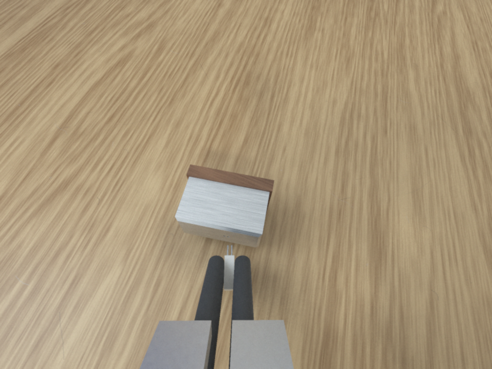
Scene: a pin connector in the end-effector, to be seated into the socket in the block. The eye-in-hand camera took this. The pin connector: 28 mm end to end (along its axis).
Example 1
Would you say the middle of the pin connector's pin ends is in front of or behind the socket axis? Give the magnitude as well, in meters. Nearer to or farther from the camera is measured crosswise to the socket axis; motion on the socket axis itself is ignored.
Can't tell exactly from this view: somewhere between 0.0000 m and 0.0100 m behind. A closer look or another angle would help.

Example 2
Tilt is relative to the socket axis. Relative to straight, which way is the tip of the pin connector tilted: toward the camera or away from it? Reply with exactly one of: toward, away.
away

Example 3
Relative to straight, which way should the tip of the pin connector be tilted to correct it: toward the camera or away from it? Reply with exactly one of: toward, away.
toward

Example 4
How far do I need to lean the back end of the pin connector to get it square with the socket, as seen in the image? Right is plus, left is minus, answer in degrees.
-11.2°

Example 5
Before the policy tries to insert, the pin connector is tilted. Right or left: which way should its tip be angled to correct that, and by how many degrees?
Right, 11.2 degrees
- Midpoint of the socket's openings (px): (226, 236)
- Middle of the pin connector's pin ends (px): (229, 245)
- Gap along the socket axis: 0.0042 m
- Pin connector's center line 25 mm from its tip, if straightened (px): (220, 285)
